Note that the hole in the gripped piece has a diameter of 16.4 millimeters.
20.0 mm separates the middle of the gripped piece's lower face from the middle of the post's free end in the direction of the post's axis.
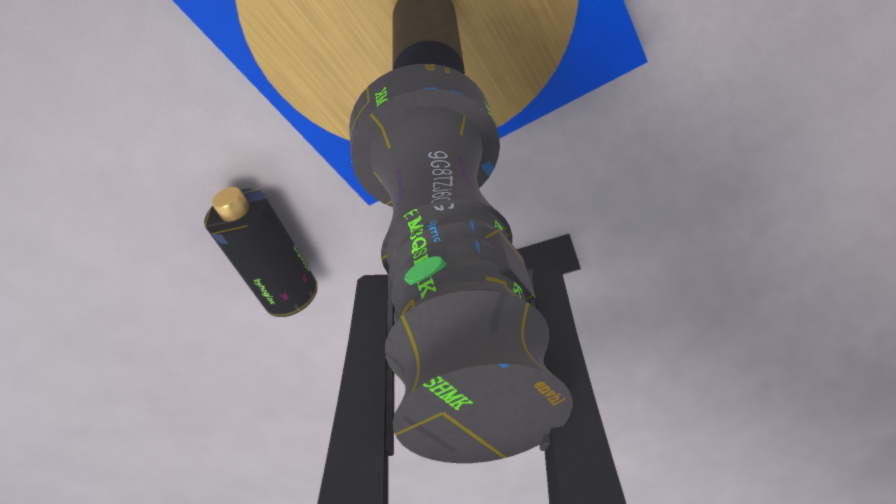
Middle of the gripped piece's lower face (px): [420, 127]
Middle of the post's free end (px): [428, 74]
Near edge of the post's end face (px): [426, 40]
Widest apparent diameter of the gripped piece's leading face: 142 px
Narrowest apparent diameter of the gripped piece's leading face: 119 px
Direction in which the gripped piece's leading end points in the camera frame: [-0.16, -0.71, 0.69]
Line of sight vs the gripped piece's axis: 35°
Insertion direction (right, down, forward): [-0.07, -0.72, 0.69]
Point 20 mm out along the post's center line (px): [433, 129]
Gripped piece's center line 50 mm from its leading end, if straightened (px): [432, 347]
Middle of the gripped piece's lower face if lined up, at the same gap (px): [433, 129]
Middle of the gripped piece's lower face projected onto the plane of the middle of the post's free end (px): [417, 72]
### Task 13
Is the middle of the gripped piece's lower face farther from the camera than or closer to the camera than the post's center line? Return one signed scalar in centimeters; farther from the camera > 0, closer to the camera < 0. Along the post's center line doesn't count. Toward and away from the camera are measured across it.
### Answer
-0.1
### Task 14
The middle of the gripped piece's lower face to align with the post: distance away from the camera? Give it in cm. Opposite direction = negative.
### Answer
0.1
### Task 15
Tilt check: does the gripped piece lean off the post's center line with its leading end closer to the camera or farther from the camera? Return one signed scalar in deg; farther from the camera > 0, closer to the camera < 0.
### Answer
0
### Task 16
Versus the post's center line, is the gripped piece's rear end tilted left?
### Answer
No
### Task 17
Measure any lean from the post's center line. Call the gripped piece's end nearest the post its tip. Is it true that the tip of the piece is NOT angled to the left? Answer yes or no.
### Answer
no
